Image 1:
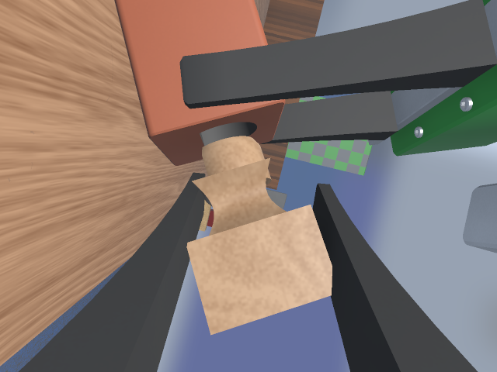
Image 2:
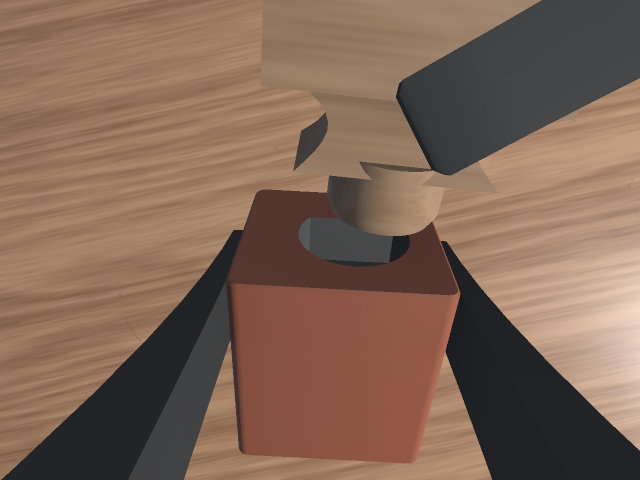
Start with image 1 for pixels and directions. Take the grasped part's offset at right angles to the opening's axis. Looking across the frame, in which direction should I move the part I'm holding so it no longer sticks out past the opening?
To the right.
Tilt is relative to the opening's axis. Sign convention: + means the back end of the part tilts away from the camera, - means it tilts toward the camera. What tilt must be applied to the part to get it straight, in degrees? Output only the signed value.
+3
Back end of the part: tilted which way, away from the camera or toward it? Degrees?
Toward the camera, 3°
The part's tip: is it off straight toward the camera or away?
Away, by 3°.
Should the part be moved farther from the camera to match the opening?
Yes
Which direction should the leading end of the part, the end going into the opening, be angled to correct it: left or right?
right
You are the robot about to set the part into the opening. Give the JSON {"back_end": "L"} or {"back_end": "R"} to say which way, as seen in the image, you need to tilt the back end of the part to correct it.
{"back_end": "L"}
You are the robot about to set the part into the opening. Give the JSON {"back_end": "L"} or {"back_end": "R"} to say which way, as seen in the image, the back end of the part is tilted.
{"back_end": "R"}
